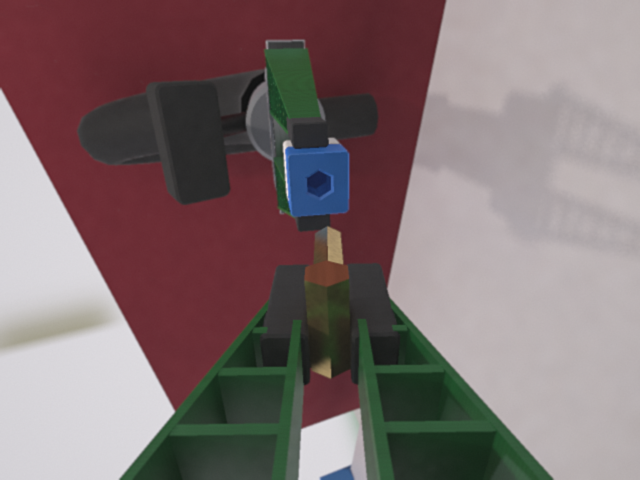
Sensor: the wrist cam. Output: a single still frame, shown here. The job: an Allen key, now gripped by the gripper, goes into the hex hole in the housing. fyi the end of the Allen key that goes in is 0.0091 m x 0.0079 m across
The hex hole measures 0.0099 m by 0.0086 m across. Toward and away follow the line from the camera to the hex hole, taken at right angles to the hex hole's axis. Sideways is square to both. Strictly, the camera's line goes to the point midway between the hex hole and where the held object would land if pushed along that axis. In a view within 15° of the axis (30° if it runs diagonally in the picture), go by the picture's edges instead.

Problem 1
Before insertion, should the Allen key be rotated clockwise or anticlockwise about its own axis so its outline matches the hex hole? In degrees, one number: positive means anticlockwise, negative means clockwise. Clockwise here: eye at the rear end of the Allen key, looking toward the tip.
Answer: -1
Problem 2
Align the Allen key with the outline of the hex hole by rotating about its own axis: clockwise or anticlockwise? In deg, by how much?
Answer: clockwise, 1°
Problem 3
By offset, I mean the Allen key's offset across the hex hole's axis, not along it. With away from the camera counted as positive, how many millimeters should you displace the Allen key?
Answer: -10.2 mm
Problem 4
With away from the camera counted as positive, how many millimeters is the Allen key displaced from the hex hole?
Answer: 10.2 mm
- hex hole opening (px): (319, 184)
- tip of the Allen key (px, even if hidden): (327, 238)
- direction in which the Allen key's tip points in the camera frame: [0.00, -0.44, 0.90]
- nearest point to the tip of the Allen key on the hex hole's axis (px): (329, 205)
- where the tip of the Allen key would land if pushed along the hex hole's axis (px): (318, 214)
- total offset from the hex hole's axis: 11.1 mm
